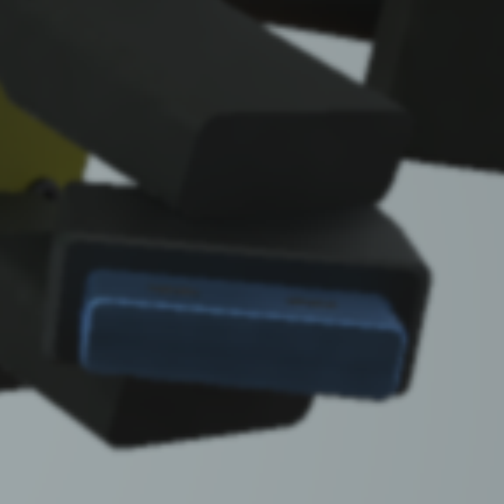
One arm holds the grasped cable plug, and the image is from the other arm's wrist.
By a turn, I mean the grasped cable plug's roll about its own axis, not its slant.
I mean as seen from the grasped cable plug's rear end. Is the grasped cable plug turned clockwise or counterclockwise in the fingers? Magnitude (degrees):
clockwise, 7.7 degrees

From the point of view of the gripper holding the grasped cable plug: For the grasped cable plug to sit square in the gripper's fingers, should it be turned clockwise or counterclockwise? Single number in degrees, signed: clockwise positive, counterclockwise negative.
-7.7
